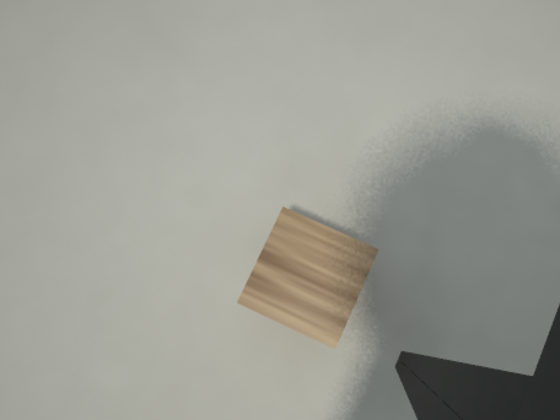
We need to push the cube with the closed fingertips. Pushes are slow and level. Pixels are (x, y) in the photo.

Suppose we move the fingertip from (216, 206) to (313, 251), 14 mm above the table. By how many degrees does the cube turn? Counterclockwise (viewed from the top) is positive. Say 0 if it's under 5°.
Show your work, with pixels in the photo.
In the photo, it goes mostly right.
The center of mass is at (310, 277).
The push's line passes above the center of mass.
Pushing right, above the center of mass, turns it clockwise.
Answer: -22
